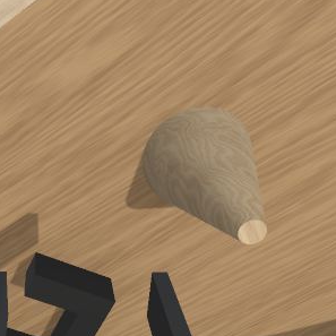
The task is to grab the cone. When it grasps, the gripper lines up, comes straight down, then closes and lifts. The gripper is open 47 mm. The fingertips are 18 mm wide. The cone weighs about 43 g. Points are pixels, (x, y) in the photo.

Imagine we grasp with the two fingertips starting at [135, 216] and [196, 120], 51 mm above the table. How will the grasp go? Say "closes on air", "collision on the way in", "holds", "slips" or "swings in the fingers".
closes on air
